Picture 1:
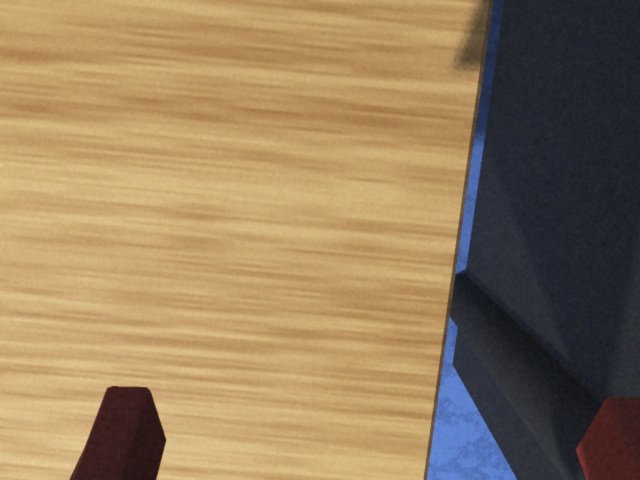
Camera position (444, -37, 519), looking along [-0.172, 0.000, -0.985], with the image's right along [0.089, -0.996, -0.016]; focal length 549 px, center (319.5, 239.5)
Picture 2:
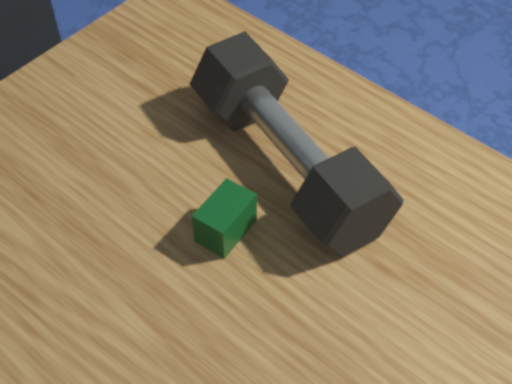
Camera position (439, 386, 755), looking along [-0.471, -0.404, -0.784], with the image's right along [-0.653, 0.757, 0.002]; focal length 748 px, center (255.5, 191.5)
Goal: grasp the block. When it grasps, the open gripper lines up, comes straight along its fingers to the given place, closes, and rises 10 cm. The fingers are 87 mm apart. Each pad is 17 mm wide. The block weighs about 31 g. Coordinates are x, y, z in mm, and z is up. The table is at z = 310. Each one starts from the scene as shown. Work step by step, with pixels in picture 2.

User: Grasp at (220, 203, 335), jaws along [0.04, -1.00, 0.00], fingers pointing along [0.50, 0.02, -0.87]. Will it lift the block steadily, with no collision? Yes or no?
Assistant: Open fingertips: (212, 213) and (313, 280)
Their height above the table: 25 mm
Way in: a finger hits the block at (217, 191).
Answer: No

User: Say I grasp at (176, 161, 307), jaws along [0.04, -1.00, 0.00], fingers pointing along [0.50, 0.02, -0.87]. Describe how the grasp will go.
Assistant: Open fingertips: (212, 173) and (302, 230)
Their height above the table: -3 mm
Way in: a finger hits the dumbbell at (350, 147).
Answer: A finger hits the dumbbell on the way in.
